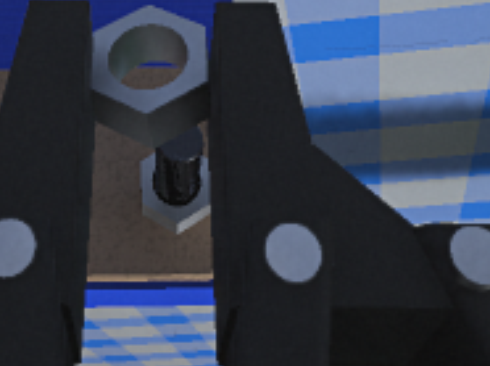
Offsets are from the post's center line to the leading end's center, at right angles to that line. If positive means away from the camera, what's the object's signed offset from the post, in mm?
-12.2 mm

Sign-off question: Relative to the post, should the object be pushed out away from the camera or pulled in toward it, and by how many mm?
Out away from the camera, 12.2 mm

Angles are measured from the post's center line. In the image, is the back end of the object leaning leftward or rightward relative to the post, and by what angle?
Leftward, 8°

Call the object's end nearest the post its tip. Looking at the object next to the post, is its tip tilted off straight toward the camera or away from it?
Its tip is tilted off toward the camera.

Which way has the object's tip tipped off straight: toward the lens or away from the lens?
Toward the lens, by 12°.

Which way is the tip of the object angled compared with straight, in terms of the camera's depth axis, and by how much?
Toward the camera, 12°

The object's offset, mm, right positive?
-3.8 mm

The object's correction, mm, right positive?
3.8 mm

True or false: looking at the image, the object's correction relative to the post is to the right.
True
